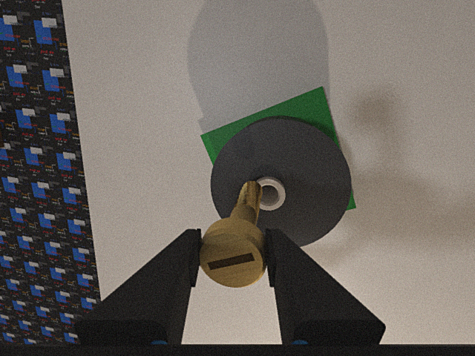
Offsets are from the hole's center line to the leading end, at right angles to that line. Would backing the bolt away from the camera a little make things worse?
No
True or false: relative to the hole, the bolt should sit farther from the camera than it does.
True
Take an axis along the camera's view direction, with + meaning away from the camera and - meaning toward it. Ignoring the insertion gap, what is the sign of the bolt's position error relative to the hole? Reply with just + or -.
-
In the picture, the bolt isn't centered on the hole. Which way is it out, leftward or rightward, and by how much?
Leftward, 12.7 mm
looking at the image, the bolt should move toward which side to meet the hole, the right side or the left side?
the right side
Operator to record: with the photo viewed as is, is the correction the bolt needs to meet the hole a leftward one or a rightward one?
Rightward
